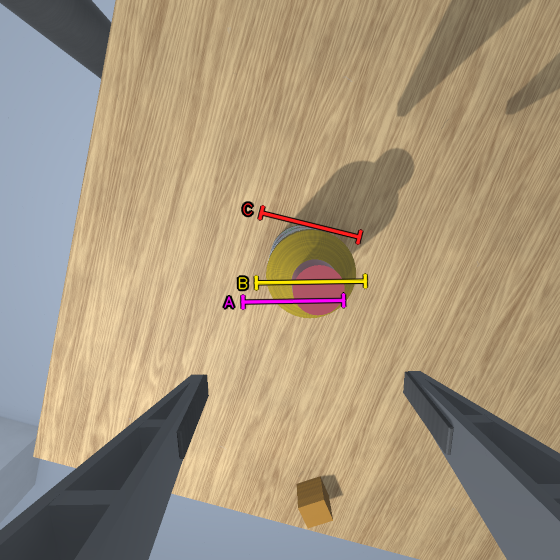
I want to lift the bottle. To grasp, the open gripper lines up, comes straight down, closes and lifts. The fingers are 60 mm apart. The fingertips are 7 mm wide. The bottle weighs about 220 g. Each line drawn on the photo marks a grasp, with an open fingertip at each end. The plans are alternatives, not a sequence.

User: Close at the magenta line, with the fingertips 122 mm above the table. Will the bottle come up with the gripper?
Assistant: No.

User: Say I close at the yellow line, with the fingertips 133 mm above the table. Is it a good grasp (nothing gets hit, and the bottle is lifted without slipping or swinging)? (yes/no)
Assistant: yes

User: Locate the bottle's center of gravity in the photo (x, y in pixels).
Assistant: (306, 265)
